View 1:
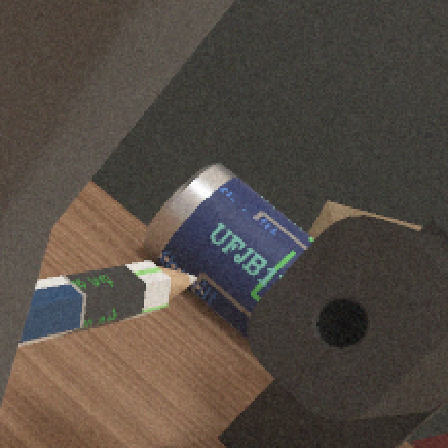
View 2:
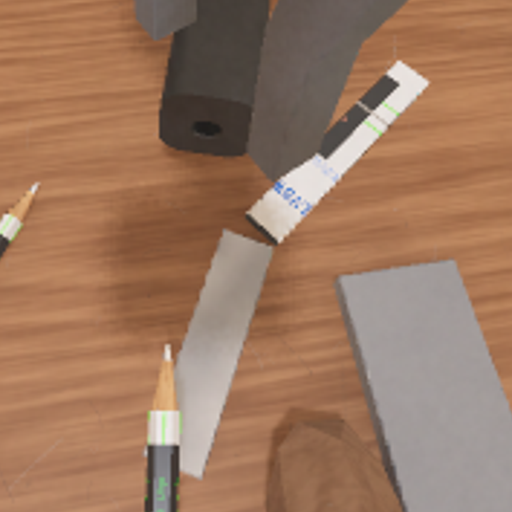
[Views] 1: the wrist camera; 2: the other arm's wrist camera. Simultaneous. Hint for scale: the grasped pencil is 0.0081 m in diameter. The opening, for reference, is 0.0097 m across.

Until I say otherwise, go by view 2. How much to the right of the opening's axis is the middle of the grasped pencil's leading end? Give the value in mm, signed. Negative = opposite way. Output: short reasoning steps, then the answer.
Leading end at [167, 344], opening at [206, 129]
Gap along the axis ≈ 69.6 mm
Pushed straight in, it lands at [199, 122]
Its miss has a component of 7.8 px to the left
Scale that way ≈ 3.1 px/mm
Offset = 7.8 / 3.1 = 2.5 mm
Answer: -2.5
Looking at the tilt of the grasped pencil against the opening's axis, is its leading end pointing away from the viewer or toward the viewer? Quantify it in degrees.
Toward, 6°
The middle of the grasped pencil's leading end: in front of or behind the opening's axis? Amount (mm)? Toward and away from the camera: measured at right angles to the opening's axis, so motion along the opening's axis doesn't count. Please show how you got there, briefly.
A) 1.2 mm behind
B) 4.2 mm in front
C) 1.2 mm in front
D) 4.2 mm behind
View 2: leading end at [167, 344], opening at [206, 129]
View 1: leading end at [194, 278], opening at [340, 323]
Let g be the gap along the axis, d the offset away from view 2's camera, and s the offset to the right in view 2
s ≈ -2.5 mm
In view 2 it looks 58.6 mm out along the axis: 0.87 g + 0.49 d = 58.6
In view 1 it looks -4.9 mm across the axis (down is positive): 0.8 d + 0.6 s = -4.9
Solving: g = 69.8 mm, d = -4.2 mm
Answer: B
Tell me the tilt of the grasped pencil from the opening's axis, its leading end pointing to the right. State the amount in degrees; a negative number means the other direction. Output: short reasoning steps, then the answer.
Leading end at [167, 344]
30 mm back along its center line: [162, 471]
If it were straight, that would be at [149, 469]
The difference has a component of 13.1 px to the right
At about 4.03 px/mm, that's 13.1 / 4.03 = 3.3 mm
Its back end leans asin(3.3 / 30) = 6° that way, so its leading end points to the left
Answer: -6
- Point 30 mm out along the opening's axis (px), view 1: [283, 318]
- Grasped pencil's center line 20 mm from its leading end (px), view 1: [134, 290]
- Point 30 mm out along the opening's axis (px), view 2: [194, 215]
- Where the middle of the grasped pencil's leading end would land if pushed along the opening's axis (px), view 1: [345, 299]
